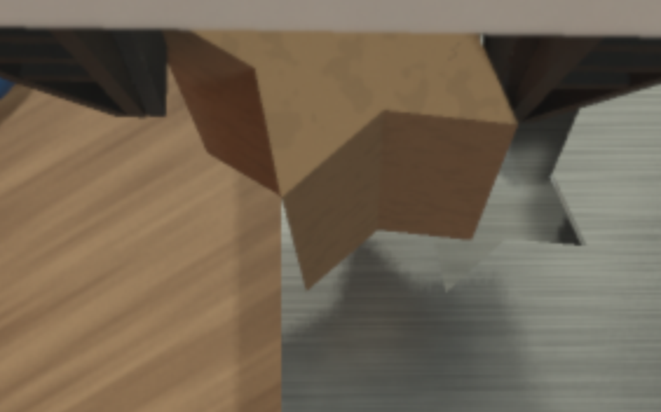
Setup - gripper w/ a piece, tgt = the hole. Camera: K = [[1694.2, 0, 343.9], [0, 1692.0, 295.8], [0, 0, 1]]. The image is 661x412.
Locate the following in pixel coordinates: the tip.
(353, 154)
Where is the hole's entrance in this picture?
(483, 173)
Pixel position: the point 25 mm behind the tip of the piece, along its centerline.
(352, 110)
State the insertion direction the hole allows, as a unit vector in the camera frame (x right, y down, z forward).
[-0.01, 0.12, 0.99]
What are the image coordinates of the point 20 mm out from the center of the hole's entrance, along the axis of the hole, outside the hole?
(496, 146)
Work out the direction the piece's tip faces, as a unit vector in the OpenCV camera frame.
[0.01, 0.13, 0.99]
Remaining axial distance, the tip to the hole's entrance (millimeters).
Hard to tell from nearly end-on: probably 37 to 65 mm. A side view would settle it.
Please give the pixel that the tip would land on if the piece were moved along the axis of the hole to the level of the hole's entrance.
(348, 212)
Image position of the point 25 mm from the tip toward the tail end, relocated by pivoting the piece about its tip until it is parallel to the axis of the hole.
(357, 110)
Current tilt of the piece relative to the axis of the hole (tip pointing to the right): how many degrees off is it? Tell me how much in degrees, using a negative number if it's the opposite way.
1.5
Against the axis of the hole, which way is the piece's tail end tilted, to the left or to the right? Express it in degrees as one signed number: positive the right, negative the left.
-1.5
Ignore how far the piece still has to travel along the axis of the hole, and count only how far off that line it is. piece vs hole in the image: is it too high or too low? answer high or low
low
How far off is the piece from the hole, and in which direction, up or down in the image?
6.3 mm down
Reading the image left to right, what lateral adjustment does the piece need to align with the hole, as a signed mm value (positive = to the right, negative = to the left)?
+21.5 mm
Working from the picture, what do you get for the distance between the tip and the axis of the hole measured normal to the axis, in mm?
22.4
